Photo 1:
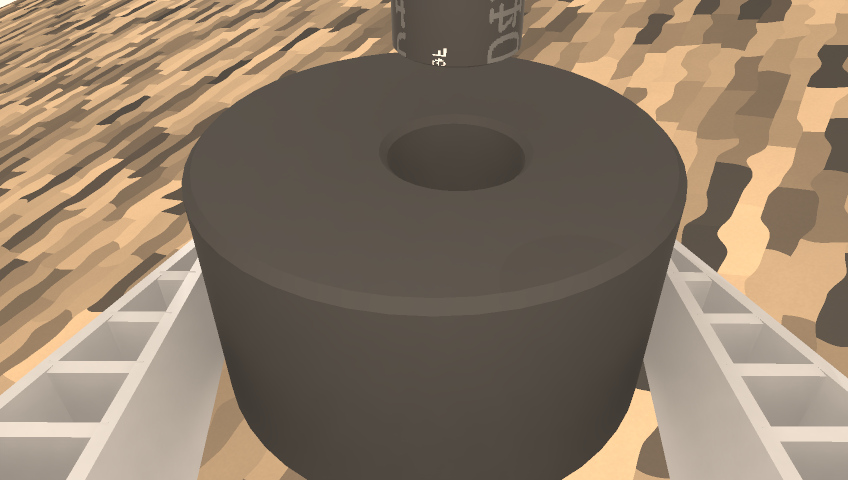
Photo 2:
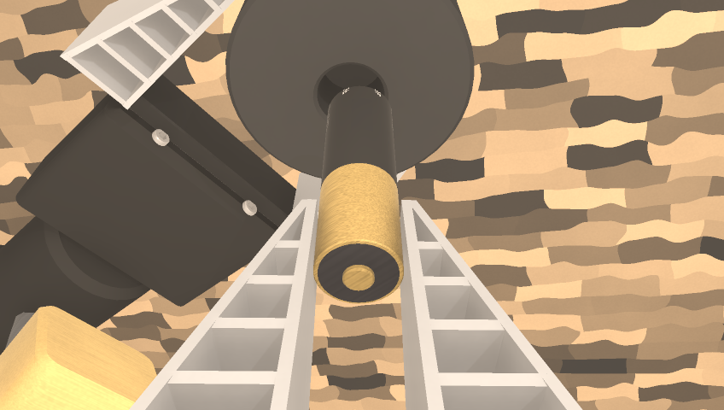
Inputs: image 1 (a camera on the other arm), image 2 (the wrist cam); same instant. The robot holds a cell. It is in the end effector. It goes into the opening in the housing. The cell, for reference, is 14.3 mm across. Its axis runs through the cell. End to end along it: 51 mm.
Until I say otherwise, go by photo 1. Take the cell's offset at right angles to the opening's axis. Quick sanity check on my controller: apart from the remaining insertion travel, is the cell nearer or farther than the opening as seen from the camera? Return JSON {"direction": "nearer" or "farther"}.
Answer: {"direction": "farther"}
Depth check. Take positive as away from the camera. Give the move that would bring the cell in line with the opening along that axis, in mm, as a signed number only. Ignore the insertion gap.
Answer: -3
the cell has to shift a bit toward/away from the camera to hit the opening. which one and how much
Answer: toward, 3 mm
